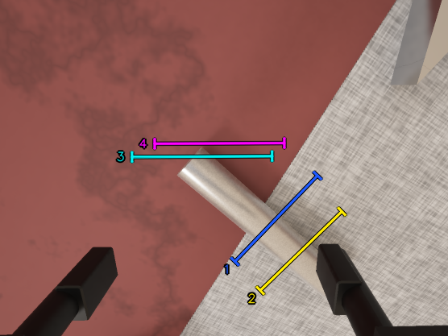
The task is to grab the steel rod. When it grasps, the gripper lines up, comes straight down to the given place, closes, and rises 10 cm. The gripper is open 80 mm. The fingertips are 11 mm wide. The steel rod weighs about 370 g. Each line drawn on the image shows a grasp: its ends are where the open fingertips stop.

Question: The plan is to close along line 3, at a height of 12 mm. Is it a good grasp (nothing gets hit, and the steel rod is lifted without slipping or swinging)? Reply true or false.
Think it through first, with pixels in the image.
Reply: Open fingertips: [131, 157] and [272, 156]
Way in: clear.
The fingers overlap it by 10 mm from their tips.
They meet a corner or a slope.
That's too steep for friction to hold.
Answer: false
